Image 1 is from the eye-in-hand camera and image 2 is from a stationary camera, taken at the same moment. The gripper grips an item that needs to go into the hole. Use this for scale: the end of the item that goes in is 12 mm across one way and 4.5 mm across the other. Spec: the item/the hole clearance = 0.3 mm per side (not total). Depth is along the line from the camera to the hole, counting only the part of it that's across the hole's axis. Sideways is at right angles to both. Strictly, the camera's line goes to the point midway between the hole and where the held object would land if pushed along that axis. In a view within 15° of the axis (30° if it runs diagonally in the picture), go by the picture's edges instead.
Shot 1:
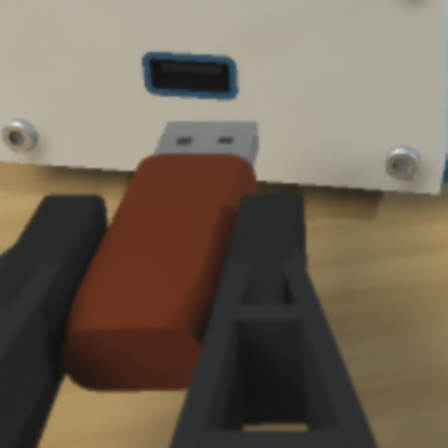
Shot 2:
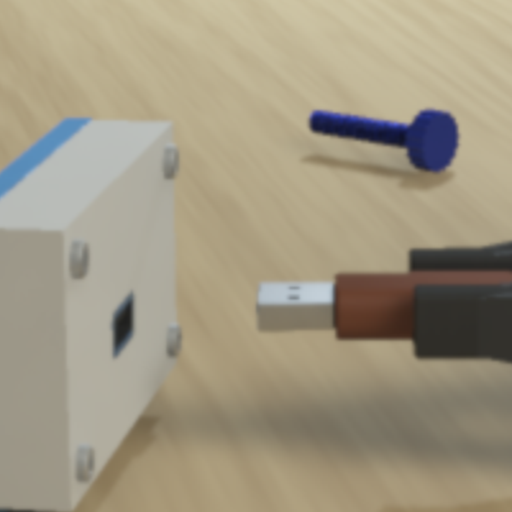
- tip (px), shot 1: [213, 135]
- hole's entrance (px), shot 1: [190, 75]
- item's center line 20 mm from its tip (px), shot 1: [184, 217]
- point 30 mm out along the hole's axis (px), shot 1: [109, 176]
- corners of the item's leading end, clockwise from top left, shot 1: [167, 120], [257, 120], [259, 149], [170, 149]
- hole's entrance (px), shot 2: [123, 324]
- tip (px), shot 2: [257, 306]
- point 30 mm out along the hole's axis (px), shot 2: [316, 333]
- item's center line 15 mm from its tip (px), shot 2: [354, 306]
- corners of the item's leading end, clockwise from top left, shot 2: [258, 282], [258, 310], [256, 331], [256, 303]
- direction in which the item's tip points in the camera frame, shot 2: [-1.00, 0.01, 0.05]
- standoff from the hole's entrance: 19.1 mm
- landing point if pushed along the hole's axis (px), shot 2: [137, 301]
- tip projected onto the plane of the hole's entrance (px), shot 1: [253, 75]
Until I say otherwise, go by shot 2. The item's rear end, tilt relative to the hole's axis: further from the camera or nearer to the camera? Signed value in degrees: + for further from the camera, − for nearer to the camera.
8
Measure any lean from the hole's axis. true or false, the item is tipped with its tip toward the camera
true
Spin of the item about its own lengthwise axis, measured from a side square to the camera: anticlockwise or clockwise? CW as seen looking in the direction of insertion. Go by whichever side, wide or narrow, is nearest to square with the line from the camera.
anticlockwise
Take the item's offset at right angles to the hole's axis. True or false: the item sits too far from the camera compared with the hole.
True
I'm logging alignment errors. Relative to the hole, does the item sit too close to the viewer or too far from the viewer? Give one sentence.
It sits too far from the viewer.
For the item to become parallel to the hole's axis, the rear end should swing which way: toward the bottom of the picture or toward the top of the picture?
down
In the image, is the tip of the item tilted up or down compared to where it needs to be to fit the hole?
down
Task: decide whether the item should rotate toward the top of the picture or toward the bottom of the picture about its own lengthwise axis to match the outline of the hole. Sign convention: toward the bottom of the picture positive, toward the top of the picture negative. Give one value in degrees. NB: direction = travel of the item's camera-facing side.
0
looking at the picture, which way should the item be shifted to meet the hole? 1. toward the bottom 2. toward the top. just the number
1
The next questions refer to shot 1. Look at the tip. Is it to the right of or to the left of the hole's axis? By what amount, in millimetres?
7.7 mm right
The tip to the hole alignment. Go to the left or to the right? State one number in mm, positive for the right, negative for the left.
-7.7
